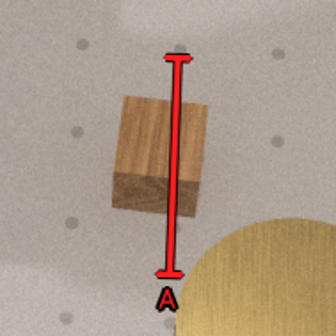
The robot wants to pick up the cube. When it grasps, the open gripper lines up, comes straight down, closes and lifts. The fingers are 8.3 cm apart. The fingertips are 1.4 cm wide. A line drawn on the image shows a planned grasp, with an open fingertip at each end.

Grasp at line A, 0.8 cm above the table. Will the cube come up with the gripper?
Yes
